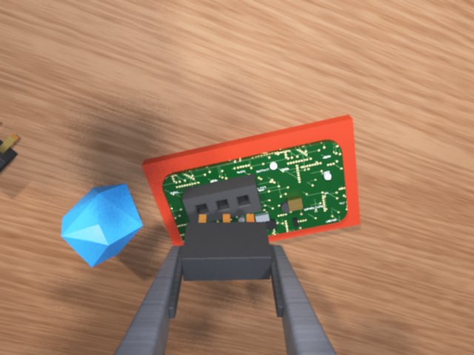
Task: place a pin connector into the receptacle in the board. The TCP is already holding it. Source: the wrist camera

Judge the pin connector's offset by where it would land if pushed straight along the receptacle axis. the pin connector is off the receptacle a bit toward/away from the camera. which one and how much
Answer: toward, 3.7 mm
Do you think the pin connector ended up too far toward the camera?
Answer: Yes
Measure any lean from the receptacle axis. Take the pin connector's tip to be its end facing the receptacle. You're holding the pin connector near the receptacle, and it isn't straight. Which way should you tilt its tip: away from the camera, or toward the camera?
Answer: away
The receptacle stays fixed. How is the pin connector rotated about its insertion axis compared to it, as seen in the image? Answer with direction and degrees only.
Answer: clockwise 13 degrees
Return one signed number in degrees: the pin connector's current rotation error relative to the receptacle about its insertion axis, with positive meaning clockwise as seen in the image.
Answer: 13
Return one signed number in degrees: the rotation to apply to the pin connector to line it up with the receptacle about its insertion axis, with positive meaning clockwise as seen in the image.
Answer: -13
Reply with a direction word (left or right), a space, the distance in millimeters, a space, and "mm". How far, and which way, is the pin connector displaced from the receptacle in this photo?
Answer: right 2.3 mm
